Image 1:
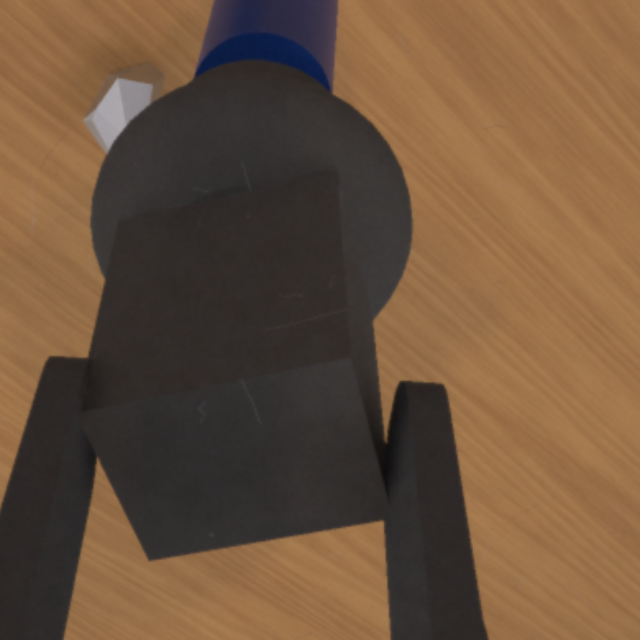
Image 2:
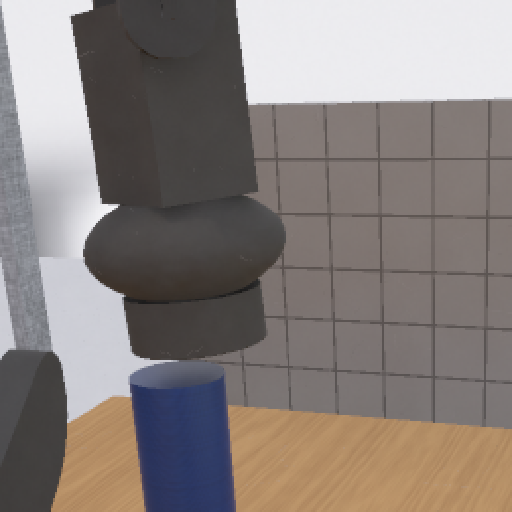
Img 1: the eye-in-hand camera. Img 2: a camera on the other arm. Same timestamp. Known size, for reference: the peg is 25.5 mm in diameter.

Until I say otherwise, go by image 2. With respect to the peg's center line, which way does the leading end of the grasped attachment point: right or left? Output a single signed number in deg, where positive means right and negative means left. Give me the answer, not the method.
3
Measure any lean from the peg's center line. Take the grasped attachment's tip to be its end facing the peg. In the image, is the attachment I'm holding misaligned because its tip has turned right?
Yes
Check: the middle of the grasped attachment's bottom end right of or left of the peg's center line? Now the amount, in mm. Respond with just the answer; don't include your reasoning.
7 mm right
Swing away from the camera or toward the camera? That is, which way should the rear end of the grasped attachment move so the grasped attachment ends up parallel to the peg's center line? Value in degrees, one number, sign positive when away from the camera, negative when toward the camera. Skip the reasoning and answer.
-3
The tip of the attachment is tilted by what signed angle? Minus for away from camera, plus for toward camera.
+3°
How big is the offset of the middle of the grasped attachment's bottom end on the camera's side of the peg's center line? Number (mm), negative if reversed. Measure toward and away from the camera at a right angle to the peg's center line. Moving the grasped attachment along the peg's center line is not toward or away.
-1
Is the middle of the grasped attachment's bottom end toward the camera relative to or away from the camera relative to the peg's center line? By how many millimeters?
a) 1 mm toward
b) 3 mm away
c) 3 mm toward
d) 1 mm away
d
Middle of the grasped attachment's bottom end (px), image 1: [255, 158]
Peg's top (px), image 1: [261, 102]
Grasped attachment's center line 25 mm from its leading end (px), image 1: [251, 231]
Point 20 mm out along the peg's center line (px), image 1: [252, 158]
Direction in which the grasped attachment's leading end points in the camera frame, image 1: [0.01, -0.68, 0.73]
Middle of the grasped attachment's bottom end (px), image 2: [199, 342]
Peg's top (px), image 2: [177, 374]
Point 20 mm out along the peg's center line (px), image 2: [169, 299]
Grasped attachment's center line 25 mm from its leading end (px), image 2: [185, 247]
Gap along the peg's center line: 8 mm
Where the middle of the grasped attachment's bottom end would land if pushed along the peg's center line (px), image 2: [202, 370]
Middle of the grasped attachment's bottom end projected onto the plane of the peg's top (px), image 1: [258, 137]
